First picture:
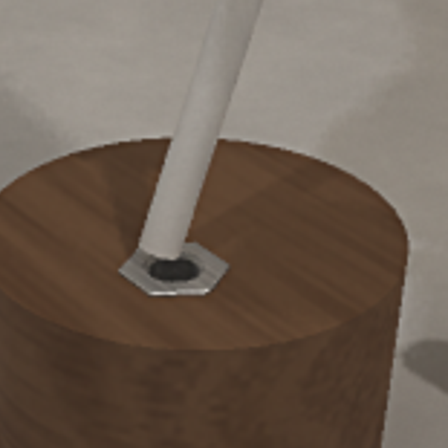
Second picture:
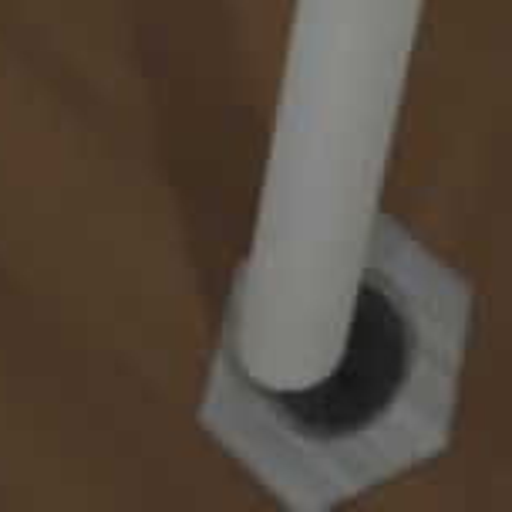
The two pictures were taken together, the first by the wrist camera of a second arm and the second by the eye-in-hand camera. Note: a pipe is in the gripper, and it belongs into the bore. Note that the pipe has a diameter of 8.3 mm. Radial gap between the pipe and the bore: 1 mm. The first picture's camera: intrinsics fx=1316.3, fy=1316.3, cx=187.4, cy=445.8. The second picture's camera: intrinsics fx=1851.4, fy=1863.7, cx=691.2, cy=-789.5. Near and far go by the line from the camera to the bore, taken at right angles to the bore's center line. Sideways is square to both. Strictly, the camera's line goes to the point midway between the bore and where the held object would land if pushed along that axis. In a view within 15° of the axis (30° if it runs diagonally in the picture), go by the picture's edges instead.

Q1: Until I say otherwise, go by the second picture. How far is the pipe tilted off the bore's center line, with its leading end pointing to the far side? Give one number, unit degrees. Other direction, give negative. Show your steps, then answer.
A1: Leading end at [291, 336]
30 mm back along its center line: [347, 59]
If it were straight, that would be at [229, 166]
The difference has a component of 53.9 px to the far side
At about 13.94 px/mm, that's 53.9 / 13.94 = 3.9 mm
Its rear end leans asin(3.9 / 30) = 7° that way, so its leading end points to the near side
Answer: -7

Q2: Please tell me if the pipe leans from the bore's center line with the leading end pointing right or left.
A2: Left
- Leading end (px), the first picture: [158, 250]
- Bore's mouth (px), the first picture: [174, 266]
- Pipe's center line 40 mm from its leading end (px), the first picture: [223, 51]
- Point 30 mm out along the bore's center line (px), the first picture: [176, 124]
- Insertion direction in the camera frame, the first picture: [-0.02, 0.79, 0.62]
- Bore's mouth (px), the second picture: [338, 349]
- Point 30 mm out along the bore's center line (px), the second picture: [283, 183]
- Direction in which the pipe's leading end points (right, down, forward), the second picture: [-0.22, 0.89, 0.40]
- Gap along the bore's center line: 3.1 mm
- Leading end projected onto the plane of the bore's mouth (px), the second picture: [297, 351]
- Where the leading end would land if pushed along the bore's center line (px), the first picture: [158, 264]

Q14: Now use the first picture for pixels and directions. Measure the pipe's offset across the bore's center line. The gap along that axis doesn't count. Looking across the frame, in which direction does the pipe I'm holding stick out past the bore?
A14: To the left.

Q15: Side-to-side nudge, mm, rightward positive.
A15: 3.1 mm

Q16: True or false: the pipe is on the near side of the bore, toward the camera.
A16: False
